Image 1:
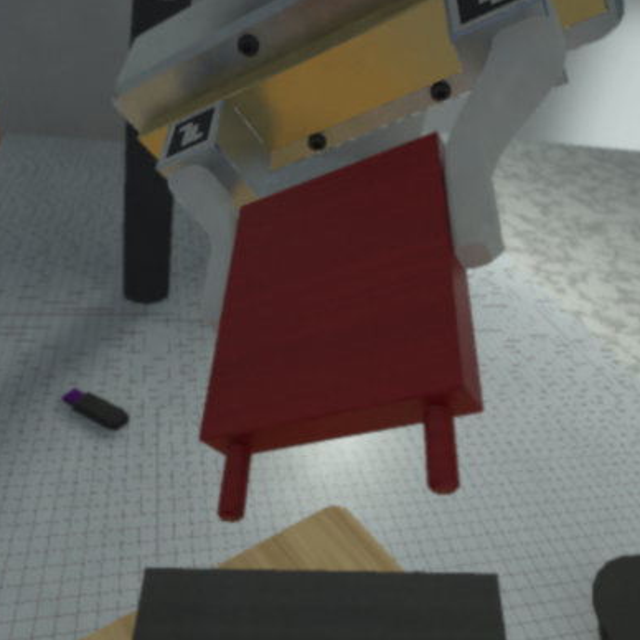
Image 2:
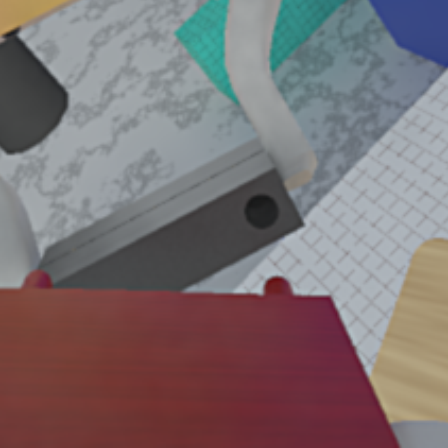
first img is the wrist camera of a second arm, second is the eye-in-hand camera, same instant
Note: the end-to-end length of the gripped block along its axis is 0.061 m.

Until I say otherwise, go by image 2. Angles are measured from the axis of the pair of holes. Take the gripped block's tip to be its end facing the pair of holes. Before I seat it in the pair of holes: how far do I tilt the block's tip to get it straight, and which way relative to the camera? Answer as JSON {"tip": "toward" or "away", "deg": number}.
{"tip": "away", "deg": 2}
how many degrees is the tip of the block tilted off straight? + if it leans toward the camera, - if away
+2°
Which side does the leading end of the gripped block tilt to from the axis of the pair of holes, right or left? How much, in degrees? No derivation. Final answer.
right, 1°
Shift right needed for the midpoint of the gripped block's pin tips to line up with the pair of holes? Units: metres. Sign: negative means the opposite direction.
0.0009
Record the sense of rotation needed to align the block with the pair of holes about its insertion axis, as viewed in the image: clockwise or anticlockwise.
anticlockwise
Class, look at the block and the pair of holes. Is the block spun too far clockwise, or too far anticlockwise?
clockwise
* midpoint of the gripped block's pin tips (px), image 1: (328, 506)
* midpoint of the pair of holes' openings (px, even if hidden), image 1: (320, 578)
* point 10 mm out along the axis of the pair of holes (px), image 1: (322, 496)
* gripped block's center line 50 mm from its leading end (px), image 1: (339, 226)
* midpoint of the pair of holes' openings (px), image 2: (164, 263)
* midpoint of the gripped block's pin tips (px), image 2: (157, 285)
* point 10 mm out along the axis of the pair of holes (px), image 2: (163, 289)
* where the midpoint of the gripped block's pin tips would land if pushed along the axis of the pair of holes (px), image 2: (158, 263)
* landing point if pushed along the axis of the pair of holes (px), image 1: (327, 577)
